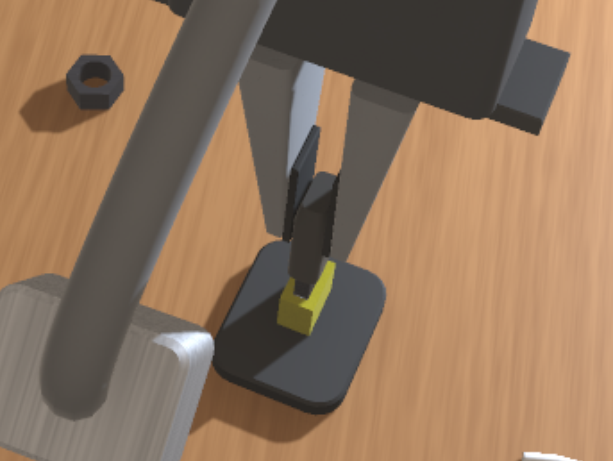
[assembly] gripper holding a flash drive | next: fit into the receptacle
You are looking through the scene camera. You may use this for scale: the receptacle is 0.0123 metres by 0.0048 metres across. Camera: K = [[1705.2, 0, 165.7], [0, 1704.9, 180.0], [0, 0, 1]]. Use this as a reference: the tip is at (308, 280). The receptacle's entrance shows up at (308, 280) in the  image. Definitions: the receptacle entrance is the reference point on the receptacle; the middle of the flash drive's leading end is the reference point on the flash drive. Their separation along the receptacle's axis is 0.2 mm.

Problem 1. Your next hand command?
It's lined up and straight, so guide it straight in.

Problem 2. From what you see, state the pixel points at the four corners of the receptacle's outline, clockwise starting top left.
(308, 261), (323, 267), (307, 300), (292, 294)

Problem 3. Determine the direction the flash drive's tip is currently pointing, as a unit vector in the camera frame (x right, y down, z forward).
[-0.01, 0.57, 0.82]

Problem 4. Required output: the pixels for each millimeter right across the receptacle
3.5

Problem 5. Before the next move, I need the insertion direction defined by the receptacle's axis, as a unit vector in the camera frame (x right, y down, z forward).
[-0.01, 0.57, 0.82]

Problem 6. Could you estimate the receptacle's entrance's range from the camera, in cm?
49.0 cm

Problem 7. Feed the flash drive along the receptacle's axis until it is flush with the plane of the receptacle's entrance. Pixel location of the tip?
(308, 280)
